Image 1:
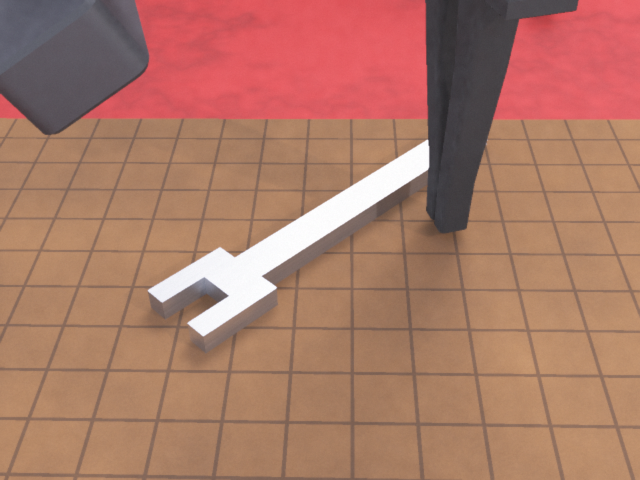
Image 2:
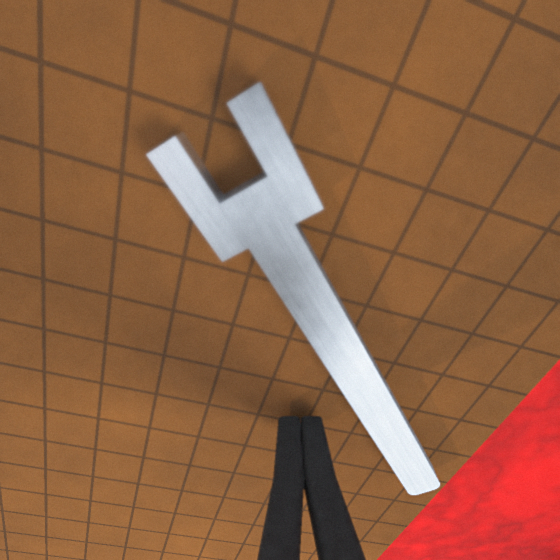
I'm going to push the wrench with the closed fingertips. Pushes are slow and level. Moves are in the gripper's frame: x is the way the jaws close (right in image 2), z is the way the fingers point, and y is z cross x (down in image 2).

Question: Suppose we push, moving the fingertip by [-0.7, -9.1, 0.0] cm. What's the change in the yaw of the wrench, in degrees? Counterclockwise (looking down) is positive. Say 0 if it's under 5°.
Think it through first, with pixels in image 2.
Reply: The push goes from [299, 426] to [286, 200].
In image 2, it goes mostly up.
The center of mass is at [337, 340].
The push's line passes left of the center of mass.
Pushing up, left of the center of mass, turns it clockwise.
Answer: -11

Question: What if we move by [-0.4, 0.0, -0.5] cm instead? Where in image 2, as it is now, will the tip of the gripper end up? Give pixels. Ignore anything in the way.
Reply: [289, 436]

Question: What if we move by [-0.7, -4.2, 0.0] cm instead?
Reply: [282, 342]

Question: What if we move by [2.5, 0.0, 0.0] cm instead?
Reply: [361, 425]

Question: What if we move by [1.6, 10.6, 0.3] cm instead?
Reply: [321, 549]

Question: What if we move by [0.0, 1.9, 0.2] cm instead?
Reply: [298, 452]
